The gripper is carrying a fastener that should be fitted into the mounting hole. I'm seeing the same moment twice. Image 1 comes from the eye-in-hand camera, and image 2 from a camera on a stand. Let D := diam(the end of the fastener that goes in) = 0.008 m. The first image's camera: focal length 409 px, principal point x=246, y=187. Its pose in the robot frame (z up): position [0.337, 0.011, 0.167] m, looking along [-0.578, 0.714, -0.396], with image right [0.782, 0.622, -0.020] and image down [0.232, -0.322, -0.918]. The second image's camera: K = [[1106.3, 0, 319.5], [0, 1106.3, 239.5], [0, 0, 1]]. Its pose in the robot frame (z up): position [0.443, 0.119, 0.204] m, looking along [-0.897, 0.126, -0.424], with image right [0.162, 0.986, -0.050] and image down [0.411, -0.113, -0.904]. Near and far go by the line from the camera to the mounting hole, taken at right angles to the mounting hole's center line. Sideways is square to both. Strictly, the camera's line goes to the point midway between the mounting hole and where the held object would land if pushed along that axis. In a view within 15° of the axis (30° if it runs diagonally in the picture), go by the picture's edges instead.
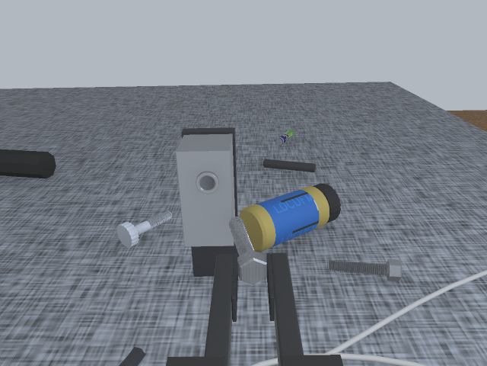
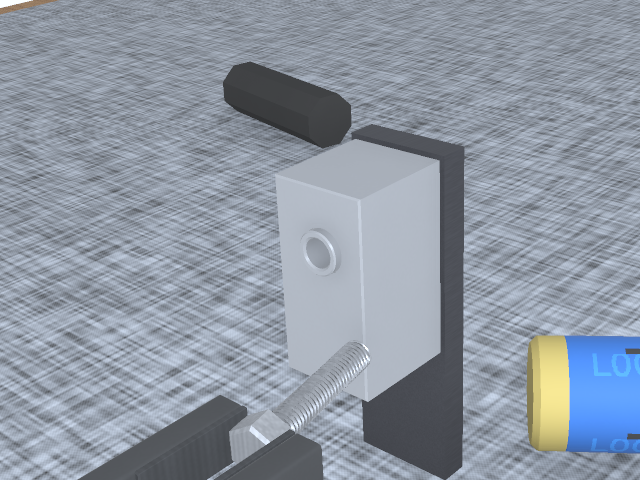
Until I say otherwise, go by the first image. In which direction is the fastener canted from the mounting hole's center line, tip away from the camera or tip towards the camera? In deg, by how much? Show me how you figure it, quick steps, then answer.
Tip at x=235, y=222
30 mm back along its center line: x=246, y=251
If it were straight, that would be at x=234, y=252
The difference has a component of 1.8 px towards the camera
At about 1.79 px/mm, that's 1.8 / 1.79 = 1.0 mm
Its back end leans asin(1.0 / 30) = 2° that way, so its tip points away from the camera
Answer: away, 2 degrees
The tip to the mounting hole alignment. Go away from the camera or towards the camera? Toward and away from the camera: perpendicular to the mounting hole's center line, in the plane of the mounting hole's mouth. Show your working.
The first image: tip at x=235, y=222, mounting hole at x=207, y=183
The second image: tip at x=358, y=353, mounting hole at x=316, y=254
Let g be the gap along the axis, d the offset away from the first image's camera, and s the offset to the right in the first image
s ≈ 18.0 mm
In the first image it looks 17.2 mm out along the axis: 0.4 g + 0.91 d - 0.09 s = 17.2
In the second image it looks 2.3 mm out along the axis: 0.76 g + 0.45 d - 0.46 s = 2.3
Solving: g = 2.3 mm, d = 19.7 mm
Answer: towards
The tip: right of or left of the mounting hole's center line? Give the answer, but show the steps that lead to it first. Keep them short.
Tip at x=235, y=222, mounting hole at x=207, y=183
Gap along the axis ≈ 2.1 mm
Pushed straight in, it lands at x=235, y=220
Its miss has a component of 33.4 px right
Scale that way ≈ 1.85 px/mm
Offset = 33.4 / 1.85 = 18.1 mm
Answer: right
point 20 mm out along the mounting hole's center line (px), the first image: x=203, y=199
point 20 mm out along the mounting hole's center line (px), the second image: x=260, y=283
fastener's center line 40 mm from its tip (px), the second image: x=270, y=436
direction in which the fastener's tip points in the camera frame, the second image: [0.51, -0.38, 0.77]
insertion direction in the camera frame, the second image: [0.67, -0.34, 0.66]
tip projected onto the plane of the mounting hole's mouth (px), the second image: x=363, y=350
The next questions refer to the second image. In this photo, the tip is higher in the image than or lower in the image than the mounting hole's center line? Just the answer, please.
lower
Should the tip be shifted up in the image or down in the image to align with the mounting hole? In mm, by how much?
up, 26.7 mm
